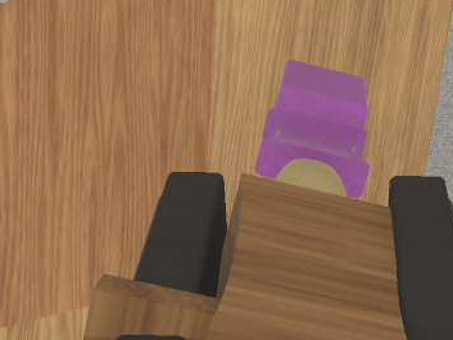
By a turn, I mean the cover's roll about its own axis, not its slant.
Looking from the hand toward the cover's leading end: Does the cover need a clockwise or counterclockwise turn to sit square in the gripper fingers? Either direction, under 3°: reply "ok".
Counterclockwise

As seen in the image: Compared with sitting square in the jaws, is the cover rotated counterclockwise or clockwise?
Clockwise

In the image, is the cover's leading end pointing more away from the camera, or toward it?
Away
